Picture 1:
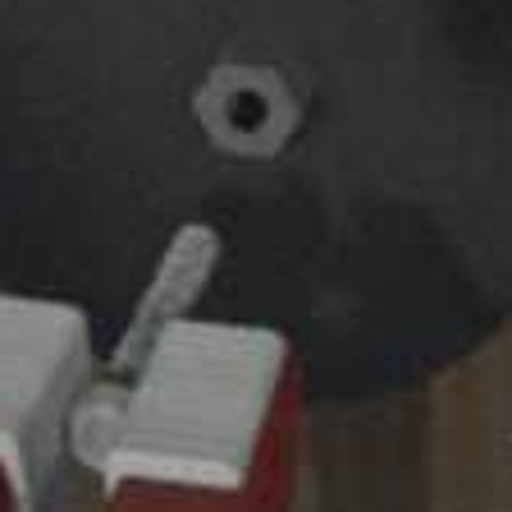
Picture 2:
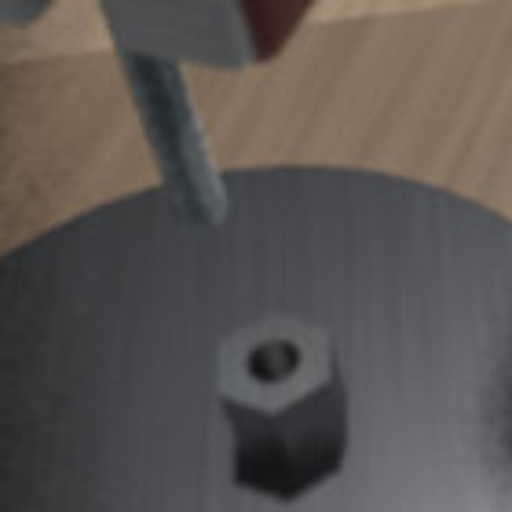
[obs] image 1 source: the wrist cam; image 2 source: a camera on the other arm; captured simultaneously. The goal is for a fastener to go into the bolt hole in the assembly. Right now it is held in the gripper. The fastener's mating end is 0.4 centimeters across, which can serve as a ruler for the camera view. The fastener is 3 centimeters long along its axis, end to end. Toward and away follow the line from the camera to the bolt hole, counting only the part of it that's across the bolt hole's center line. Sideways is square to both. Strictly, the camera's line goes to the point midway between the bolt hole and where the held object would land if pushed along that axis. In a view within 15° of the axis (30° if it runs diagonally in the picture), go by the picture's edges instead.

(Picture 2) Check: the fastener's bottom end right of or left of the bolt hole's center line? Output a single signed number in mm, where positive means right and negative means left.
-1.4

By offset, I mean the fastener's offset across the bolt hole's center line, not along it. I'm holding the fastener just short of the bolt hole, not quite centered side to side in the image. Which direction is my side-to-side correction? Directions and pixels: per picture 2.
Rightward.

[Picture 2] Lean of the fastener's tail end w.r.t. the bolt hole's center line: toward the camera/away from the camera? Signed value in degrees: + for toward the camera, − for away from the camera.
-1

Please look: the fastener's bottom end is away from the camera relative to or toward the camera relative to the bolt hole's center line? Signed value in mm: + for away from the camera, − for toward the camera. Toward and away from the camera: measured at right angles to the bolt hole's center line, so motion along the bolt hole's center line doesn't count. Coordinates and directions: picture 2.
-2.1

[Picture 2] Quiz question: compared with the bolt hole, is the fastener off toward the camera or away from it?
Toward it

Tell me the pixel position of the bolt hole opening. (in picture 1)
[245, 110]

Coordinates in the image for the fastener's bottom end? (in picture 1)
[197, 242]

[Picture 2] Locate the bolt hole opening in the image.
[273, 361]

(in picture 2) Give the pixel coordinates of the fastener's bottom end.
[202, 213]

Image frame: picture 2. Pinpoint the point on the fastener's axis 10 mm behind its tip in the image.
[168, 117]

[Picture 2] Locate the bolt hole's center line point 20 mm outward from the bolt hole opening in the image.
[219, 207]

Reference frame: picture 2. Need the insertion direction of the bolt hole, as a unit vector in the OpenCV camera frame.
[0.07, 0.64, 0.77]

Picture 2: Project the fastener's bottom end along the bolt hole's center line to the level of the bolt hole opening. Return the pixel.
[264, 384]

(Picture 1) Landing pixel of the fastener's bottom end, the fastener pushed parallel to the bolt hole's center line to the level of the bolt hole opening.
[250, 133]

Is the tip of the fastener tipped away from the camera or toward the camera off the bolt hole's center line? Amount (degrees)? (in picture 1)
Away, 1°
